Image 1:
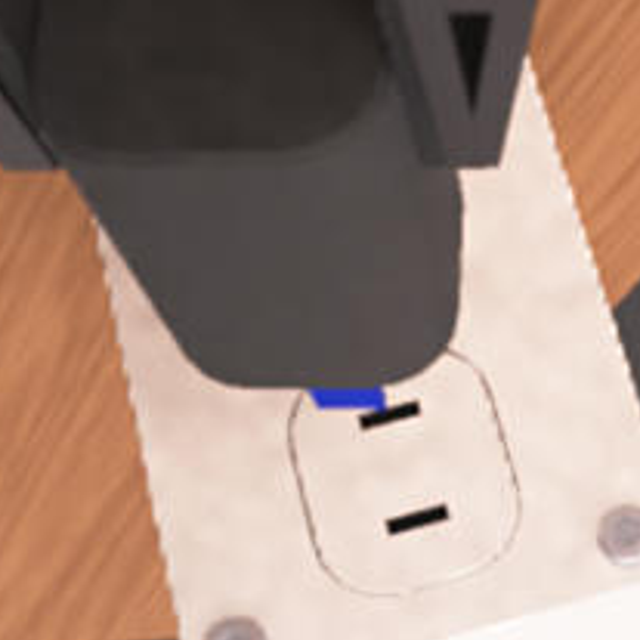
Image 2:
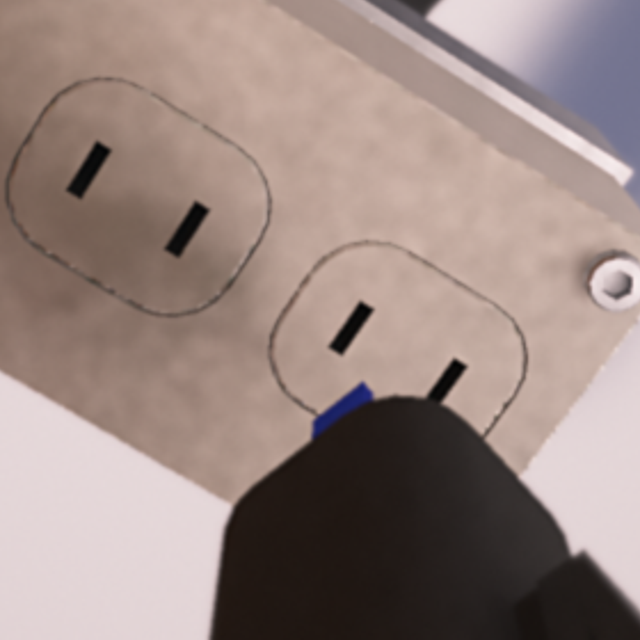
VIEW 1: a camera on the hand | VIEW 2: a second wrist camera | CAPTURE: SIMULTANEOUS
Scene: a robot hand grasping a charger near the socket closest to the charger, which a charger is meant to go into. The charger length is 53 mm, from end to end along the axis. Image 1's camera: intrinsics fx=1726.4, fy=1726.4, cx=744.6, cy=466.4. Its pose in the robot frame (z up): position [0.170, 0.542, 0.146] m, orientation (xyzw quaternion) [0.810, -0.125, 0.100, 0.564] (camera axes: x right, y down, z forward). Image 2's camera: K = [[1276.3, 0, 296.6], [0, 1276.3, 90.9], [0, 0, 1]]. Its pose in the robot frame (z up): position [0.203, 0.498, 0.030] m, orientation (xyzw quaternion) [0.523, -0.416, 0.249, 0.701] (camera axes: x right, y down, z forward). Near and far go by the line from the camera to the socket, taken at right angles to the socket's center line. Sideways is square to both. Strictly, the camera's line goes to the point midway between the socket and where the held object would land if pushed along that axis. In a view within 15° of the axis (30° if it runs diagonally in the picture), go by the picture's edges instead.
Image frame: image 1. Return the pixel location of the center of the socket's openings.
x=403, y=466

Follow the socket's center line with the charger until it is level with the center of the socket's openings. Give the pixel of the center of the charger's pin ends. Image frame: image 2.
x=374, y=343

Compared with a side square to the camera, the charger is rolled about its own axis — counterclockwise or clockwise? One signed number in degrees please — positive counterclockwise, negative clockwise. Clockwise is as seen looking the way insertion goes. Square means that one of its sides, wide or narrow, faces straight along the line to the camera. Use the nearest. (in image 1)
-23

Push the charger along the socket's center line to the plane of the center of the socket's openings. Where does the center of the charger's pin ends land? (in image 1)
x=396, y=441

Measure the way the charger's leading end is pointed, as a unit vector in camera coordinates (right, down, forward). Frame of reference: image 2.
[0.02, -0.23, 0.97]

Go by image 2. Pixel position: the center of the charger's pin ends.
x=386, y=451

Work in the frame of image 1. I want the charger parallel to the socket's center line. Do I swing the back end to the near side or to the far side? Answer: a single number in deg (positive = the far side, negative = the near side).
0

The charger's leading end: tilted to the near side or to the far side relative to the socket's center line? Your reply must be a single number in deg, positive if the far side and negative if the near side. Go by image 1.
0

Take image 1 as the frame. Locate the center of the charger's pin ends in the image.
x=357, y=342

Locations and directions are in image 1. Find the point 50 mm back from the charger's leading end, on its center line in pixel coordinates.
x=224, y=26

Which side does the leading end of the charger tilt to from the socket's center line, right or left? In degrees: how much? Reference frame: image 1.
Right, 1°

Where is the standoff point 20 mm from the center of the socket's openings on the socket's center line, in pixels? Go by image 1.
x=373, y=390

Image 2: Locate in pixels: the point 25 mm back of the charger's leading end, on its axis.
x=401, y=618

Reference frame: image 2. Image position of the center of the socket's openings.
x=398, y=356

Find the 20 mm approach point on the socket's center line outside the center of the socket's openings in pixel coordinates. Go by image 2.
x=410, y=443

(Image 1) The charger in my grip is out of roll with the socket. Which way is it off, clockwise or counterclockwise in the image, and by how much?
Clockwise, by 16°.

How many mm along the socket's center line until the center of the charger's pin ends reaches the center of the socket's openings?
24.5 mm

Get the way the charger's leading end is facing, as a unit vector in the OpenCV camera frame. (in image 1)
[-0.03, 0.37, 0.93]

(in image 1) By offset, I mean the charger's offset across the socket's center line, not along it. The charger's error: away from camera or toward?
Away from the camera.
